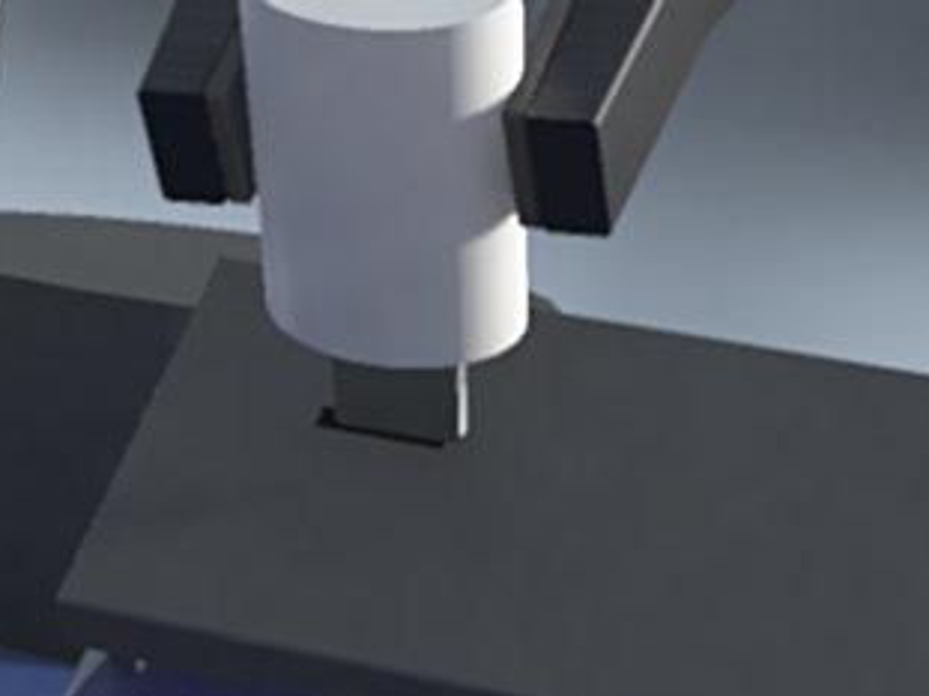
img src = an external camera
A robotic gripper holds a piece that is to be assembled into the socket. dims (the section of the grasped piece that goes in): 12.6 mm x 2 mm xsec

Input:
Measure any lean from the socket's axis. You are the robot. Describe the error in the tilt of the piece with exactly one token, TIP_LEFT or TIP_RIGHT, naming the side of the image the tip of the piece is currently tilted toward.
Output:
TIP_LEFT
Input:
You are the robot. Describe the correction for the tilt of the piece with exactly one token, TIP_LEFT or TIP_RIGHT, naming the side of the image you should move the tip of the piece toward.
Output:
TIP_RIGHT
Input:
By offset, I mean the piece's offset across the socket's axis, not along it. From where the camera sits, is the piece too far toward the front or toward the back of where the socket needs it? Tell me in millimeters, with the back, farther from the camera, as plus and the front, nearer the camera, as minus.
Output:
-2.3 mm
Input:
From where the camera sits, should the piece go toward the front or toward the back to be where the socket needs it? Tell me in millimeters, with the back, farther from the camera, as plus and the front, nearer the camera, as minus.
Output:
+2.3 mm
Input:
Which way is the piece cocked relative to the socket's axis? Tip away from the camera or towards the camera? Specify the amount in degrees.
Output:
6 degrees towards
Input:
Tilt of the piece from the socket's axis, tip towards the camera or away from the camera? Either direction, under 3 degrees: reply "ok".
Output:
Towards
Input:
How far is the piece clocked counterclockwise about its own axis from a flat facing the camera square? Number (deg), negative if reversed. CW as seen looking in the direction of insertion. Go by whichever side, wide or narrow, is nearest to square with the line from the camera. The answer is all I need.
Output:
-19
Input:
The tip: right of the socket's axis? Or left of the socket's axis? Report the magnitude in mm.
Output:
1.9 mm right
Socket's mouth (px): (382, 427)
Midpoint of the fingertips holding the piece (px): (370, 163)
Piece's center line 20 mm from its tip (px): (392, 270)
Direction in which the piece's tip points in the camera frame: [0.12, 0.67, 0.73]
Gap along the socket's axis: 2.2 mm
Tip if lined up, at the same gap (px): (379, 413)
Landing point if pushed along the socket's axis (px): (403, 441)
